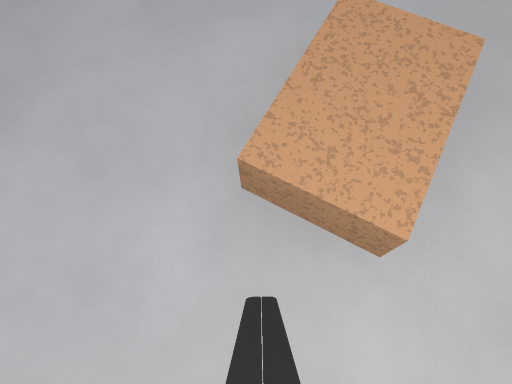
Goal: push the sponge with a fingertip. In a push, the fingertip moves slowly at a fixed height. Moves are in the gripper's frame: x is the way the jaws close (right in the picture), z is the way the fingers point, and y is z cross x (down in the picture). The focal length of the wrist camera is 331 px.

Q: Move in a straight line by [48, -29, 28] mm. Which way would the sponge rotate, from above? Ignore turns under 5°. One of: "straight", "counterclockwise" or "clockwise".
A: counterclockwise

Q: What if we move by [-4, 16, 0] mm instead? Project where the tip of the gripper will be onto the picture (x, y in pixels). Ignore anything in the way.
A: [251, 340]
